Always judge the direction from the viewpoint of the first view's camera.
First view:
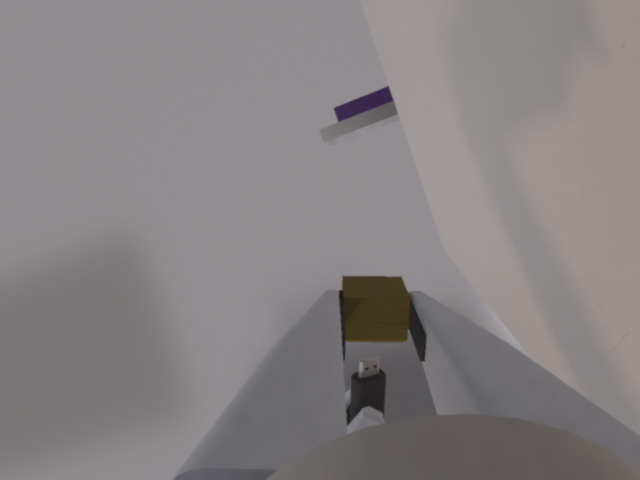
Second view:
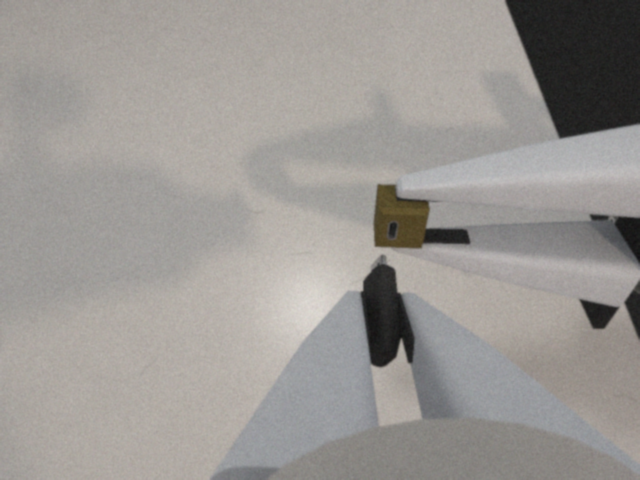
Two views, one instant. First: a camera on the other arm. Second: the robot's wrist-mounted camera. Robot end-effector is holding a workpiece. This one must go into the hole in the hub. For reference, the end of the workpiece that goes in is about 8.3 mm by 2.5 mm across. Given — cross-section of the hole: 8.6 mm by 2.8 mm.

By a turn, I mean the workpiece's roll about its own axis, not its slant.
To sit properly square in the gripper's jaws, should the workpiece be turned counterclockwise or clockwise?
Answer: clockwise
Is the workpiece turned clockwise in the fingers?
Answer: no
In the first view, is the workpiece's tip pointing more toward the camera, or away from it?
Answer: toward
